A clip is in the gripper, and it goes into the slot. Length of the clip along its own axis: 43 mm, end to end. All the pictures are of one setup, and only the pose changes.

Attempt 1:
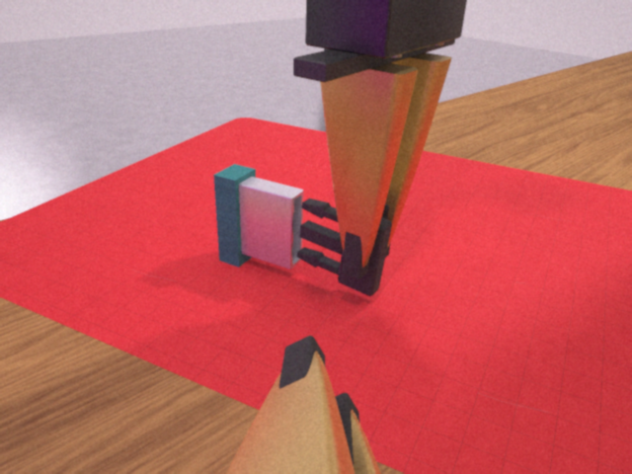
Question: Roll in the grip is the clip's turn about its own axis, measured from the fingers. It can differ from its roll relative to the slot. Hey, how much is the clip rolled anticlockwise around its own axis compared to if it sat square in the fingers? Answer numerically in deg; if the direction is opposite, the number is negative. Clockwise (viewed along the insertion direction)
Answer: 0
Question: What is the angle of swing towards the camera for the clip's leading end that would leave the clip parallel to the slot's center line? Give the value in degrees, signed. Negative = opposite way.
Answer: +1
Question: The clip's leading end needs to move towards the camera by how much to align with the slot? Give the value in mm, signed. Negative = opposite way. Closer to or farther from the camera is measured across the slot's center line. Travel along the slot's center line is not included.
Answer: +1.3
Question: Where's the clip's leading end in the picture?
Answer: [303, 228]
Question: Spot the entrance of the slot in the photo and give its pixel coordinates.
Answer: [297, 230]
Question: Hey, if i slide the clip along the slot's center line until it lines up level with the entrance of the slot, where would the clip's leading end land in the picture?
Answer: [299, 227]
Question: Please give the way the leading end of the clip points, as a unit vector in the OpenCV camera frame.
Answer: [-0.84, -0.35, 0.41]

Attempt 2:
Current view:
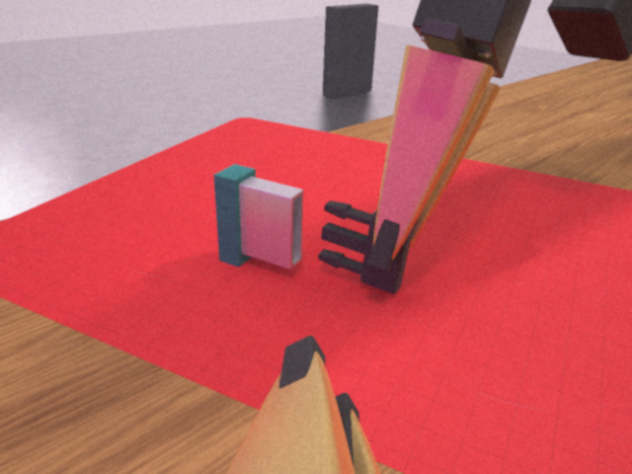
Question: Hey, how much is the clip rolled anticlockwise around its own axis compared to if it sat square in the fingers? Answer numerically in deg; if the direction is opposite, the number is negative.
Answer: +21
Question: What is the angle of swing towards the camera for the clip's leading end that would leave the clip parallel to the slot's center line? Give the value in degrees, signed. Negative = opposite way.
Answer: -2
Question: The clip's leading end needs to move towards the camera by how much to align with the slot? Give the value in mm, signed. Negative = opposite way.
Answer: +10.5
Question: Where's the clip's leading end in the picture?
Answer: [324, 230]
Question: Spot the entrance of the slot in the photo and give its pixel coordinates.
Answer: [297, 230]
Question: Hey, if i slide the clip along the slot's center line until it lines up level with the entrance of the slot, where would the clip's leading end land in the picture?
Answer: [308, 225]
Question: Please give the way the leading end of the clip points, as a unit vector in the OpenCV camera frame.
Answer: [-0.88, -0.31, 0.37]

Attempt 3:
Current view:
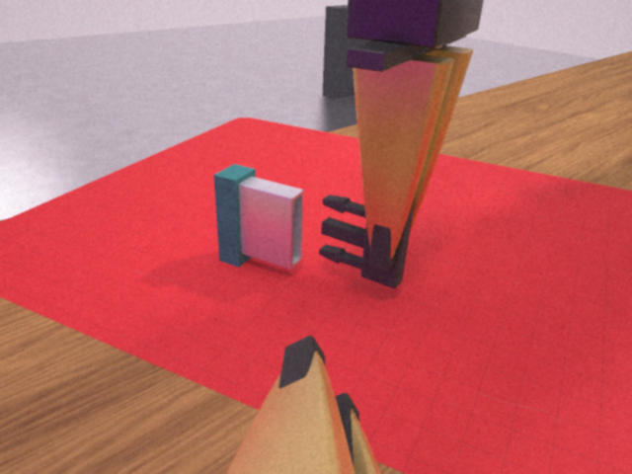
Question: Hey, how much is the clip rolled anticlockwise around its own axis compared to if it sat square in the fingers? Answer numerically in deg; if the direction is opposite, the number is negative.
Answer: 0
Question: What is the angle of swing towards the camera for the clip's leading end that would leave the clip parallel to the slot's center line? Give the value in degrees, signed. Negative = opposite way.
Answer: +3
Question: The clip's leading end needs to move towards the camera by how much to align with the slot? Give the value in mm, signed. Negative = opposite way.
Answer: +8.6
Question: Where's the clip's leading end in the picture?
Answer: [324, 225]
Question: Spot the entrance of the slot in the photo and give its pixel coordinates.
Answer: [297, 230]
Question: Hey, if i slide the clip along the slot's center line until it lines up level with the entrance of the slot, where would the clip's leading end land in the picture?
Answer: [307, 220]
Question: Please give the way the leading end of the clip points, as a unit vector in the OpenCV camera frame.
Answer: [-0.85, -0.29, 0.44]

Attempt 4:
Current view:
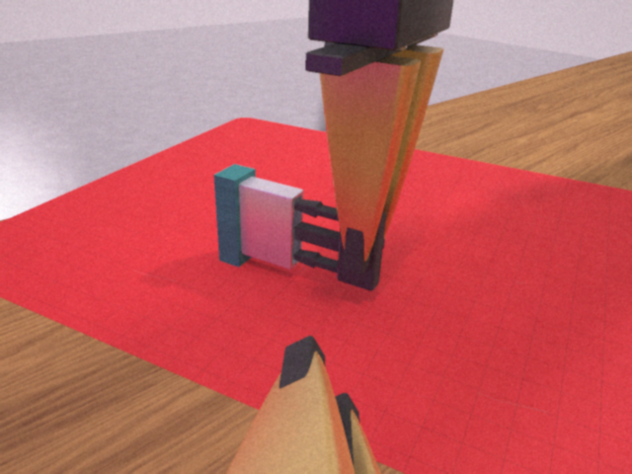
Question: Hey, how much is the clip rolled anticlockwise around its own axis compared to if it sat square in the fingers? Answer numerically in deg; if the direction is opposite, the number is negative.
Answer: 0
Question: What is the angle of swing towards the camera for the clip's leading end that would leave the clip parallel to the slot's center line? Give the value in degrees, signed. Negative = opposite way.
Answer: 0
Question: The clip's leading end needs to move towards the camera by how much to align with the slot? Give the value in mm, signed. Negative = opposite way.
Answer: -0.2
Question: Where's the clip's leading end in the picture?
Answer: [297, 229]
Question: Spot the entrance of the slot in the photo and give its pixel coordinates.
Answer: [297, 230]
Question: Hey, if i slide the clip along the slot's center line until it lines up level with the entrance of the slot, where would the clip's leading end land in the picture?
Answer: [297, 229]
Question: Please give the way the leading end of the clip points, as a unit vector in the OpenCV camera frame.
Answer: [-0.88, -0.26, 0.40]

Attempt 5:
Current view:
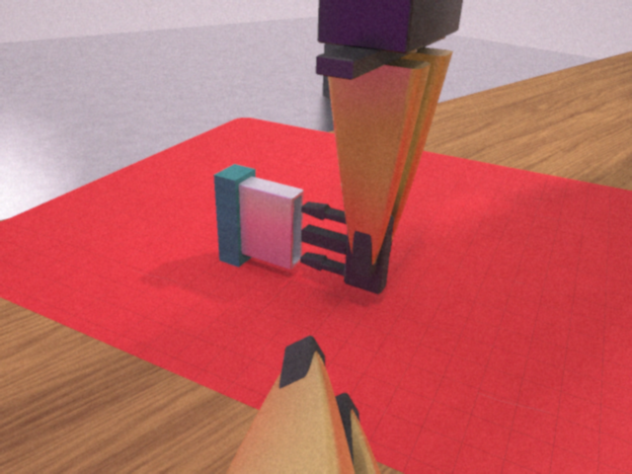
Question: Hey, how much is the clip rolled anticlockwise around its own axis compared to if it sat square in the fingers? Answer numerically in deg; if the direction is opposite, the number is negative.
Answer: 0
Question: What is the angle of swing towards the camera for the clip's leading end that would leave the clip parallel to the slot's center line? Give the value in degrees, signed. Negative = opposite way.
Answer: 0
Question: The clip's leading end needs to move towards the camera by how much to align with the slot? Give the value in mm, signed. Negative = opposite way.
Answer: 0.0
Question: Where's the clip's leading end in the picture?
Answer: [304, 232]
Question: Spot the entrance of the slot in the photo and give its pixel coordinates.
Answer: [297, 230]
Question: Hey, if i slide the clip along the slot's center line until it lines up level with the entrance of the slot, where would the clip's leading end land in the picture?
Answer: [297, 230]
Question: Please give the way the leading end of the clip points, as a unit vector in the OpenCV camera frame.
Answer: [-0.88, -0.26, 0.40]

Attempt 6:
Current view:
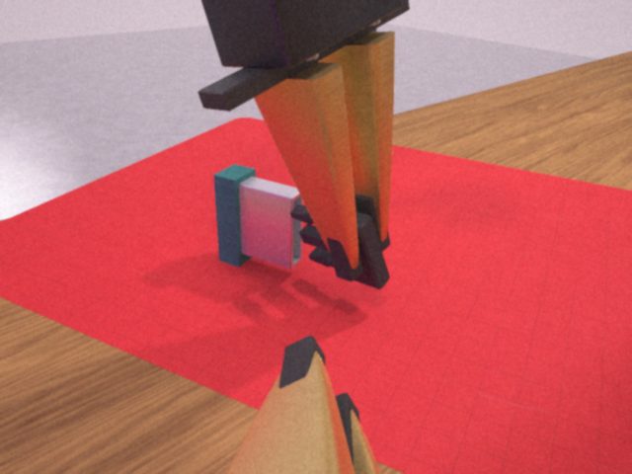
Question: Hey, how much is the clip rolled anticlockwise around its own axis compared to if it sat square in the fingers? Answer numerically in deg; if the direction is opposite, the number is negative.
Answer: +8
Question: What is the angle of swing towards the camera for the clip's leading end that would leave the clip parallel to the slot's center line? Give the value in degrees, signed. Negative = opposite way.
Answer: +16
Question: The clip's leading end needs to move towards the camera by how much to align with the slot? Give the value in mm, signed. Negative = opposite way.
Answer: +0.4
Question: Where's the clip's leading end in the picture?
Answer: [304, 233]
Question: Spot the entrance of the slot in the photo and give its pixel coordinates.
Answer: [297, 230]
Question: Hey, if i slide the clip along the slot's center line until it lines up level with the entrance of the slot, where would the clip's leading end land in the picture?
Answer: [297, 230]
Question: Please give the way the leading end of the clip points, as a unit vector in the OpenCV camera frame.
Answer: [-0.74, -0.22, 0.63]

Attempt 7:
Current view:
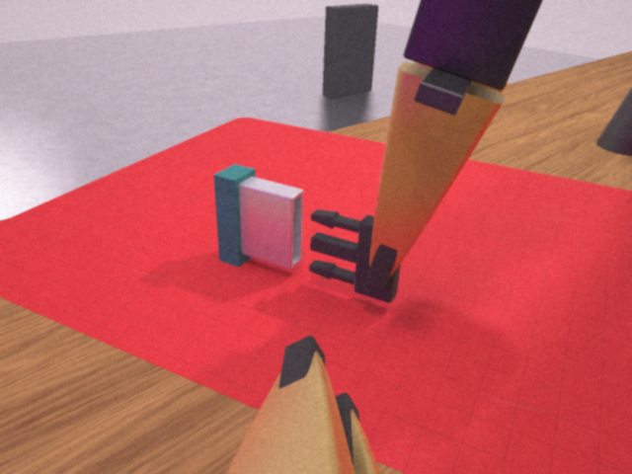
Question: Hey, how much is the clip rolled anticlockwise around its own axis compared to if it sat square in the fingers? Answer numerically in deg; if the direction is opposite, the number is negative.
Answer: -1
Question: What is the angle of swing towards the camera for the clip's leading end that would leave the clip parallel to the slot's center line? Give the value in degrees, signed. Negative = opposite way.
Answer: -1
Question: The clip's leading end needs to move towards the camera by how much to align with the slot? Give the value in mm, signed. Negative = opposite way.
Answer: -1.2
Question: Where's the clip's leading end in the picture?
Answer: [313, 240]
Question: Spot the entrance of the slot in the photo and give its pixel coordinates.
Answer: [297, 230]
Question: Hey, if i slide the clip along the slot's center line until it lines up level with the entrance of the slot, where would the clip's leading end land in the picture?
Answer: [294, 235]
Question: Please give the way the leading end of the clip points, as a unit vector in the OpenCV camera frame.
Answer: [-0.89, -0.25, 0.39]

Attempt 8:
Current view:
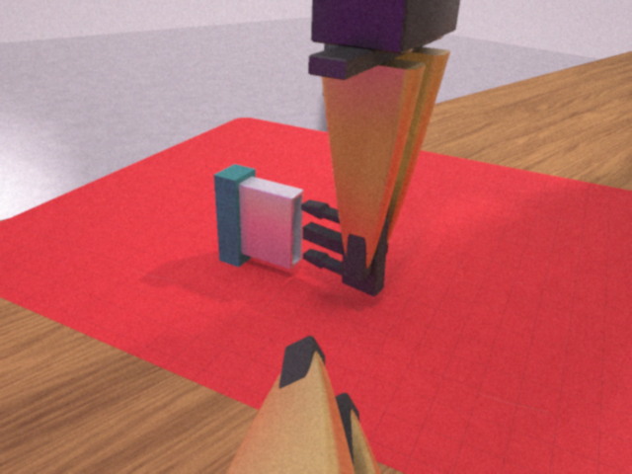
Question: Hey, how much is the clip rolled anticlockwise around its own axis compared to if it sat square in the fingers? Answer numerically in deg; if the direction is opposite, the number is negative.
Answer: +3
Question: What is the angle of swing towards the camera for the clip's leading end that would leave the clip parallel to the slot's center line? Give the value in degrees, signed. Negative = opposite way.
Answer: +8
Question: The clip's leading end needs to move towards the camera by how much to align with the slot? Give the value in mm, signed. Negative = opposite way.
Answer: +1.7
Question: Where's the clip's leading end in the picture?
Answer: [306, 229]
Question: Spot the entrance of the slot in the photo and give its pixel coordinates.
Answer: [297, 230]
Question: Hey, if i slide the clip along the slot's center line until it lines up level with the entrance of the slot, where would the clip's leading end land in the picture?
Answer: [299, 227]
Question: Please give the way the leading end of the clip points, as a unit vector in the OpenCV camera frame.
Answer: [-0.79, -0.32, 0.52]
